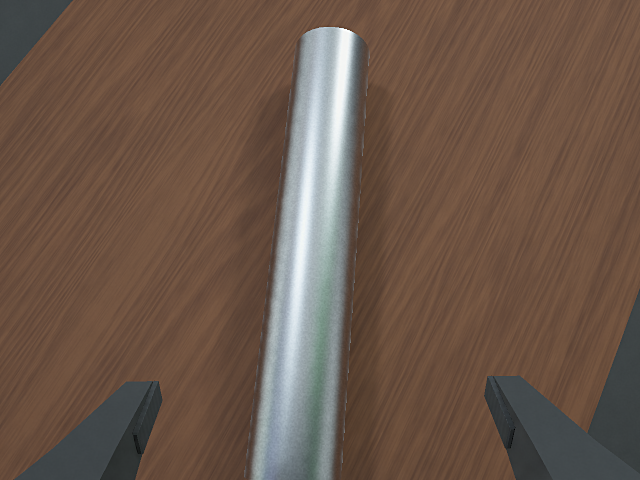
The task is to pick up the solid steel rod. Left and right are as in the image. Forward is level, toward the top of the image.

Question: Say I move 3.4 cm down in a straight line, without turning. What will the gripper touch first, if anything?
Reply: Nothing
